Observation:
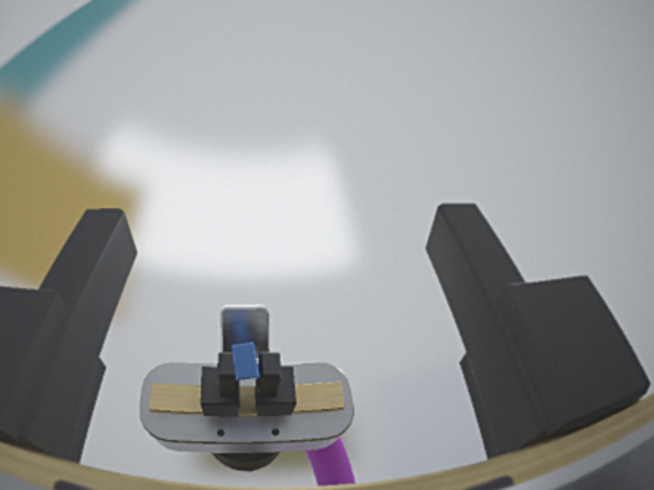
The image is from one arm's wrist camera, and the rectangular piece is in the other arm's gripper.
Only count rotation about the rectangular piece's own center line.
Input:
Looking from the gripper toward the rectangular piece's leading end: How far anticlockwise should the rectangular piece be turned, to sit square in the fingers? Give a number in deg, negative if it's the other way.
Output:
8
